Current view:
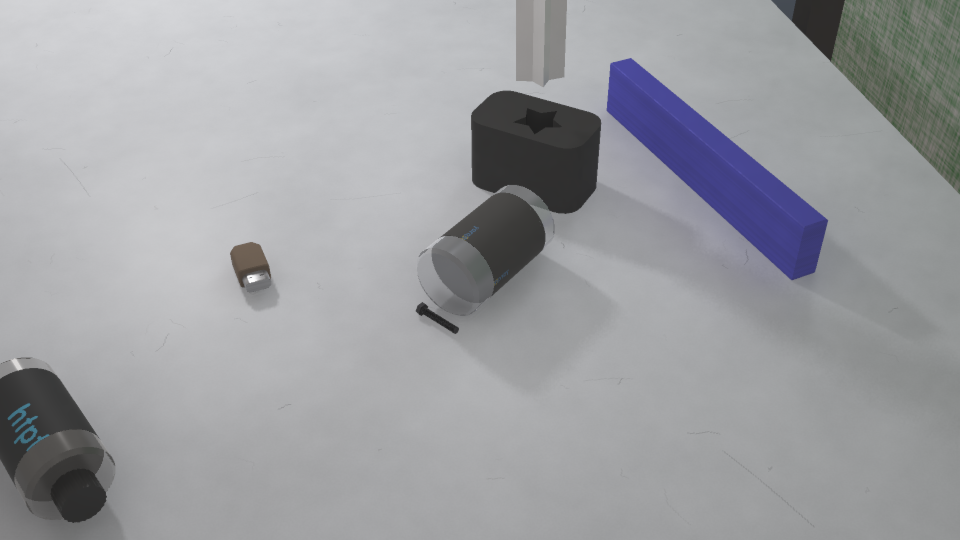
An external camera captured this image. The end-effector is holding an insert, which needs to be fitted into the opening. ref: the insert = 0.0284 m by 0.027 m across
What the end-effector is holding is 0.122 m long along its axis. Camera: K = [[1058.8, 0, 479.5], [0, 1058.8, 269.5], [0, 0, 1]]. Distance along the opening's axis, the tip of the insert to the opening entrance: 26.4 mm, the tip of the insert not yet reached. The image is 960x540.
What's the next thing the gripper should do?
Twist the insert 19° clockwise, as seen from its back end. Move the insert 0.9 mm to the right and 6.5 mm nearer to the camera. Then guide it straight in.
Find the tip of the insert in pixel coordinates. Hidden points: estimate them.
[538, 75]
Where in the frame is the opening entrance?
[538, 120]
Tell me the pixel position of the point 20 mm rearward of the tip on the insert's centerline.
[539, 43]
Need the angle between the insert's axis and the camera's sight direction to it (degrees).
63°
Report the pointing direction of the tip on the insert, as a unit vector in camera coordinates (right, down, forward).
[0.02, 0.79, 0.61]
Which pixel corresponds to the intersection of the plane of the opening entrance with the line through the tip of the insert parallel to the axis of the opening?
[537, 114]
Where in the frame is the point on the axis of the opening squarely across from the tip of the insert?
[540, 81]
